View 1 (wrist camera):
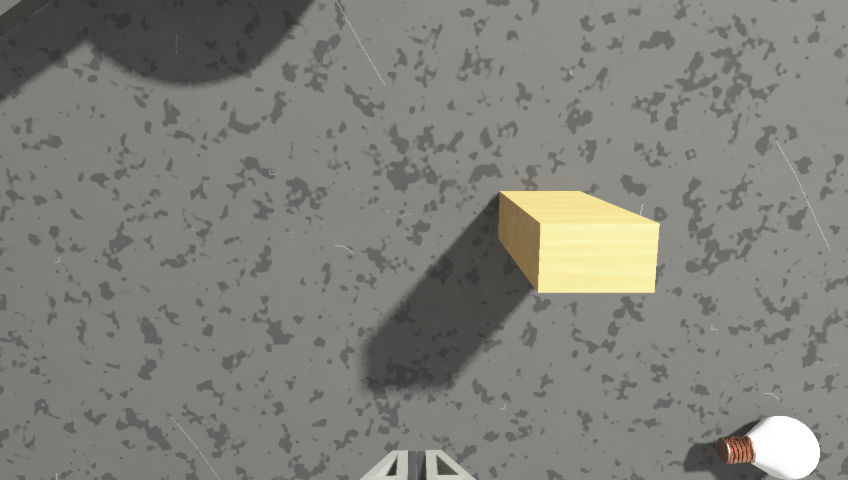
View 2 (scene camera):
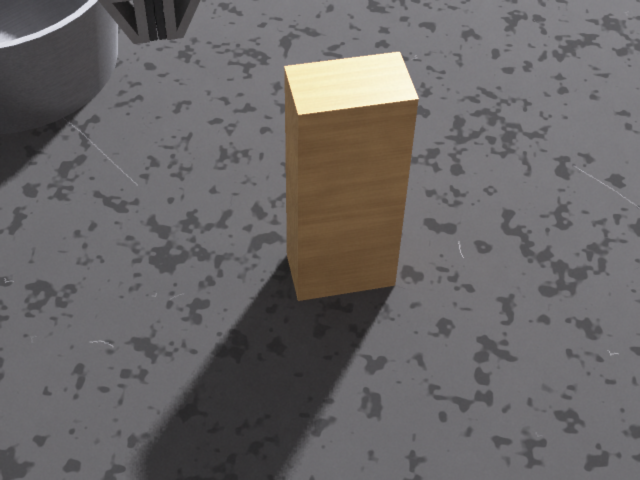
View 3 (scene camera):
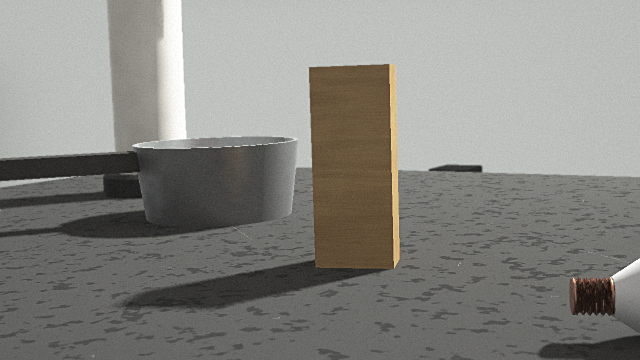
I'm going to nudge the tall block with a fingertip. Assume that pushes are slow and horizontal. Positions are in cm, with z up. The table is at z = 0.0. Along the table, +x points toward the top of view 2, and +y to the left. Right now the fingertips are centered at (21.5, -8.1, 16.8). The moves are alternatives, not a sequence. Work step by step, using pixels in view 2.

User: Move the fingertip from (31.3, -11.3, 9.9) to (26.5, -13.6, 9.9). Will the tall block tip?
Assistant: Center of mass: (344, 185)
Path: (288, 10) to (354, 100)
The push is 9.9 cm up, and the edge of the base is 1.4 cm past the center of mass.
Tipping takes table friction over about 0.1, and most tables have more.
Answer: Yes

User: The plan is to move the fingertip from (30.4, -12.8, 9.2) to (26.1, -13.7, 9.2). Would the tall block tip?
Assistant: Center of mass: (344, 185)
Path: (328, 41) to (355, 122)
The push is 9.2 cm up, and the edge of the base is 1.2 cm past the center of mass.
Tipping takes table friction over about 0.1, and most tables have more.
Answer: Yes.
